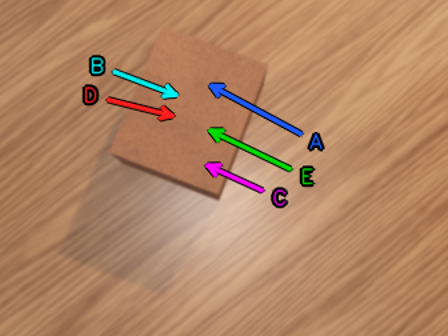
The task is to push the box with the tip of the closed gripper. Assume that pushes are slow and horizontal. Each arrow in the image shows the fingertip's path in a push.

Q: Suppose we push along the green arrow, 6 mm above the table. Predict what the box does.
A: It slides along with almost no turn.
